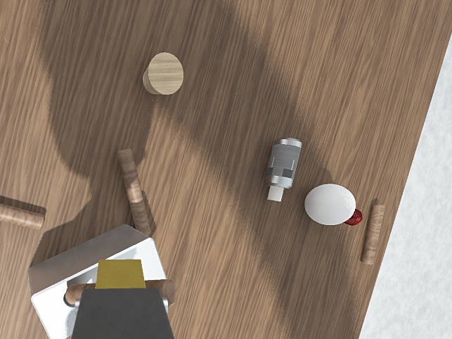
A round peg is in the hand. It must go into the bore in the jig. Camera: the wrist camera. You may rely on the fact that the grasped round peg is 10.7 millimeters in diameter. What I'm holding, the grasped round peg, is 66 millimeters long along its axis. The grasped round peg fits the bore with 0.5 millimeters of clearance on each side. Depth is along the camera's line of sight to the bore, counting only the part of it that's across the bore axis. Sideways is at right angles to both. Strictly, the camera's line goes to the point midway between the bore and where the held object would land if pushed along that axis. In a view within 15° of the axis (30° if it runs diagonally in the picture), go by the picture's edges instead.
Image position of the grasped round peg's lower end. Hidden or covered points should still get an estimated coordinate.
[71, 294]
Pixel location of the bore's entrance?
[73, 297]
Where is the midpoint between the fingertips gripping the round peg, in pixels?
[120, 289]
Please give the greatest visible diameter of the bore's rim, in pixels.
21 px
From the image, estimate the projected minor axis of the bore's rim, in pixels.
18 px
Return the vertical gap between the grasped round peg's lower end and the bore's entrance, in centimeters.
0.33 cm
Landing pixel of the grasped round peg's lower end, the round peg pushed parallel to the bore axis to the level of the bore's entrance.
[70, 291]
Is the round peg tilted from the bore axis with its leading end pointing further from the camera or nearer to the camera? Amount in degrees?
further, 8 degrees
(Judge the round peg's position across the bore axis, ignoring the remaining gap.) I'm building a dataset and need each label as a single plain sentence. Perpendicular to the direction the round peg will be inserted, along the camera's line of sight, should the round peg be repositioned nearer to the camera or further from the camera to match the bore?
It should be repositioned further from the camera.
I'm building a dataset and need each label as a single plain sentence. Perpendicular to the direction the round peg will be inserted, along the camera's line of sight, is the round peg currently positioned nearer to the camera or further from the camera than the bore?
It is positioned nearer to the camera.
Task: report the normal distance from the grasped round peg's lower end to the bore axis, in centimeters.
0.42 cm
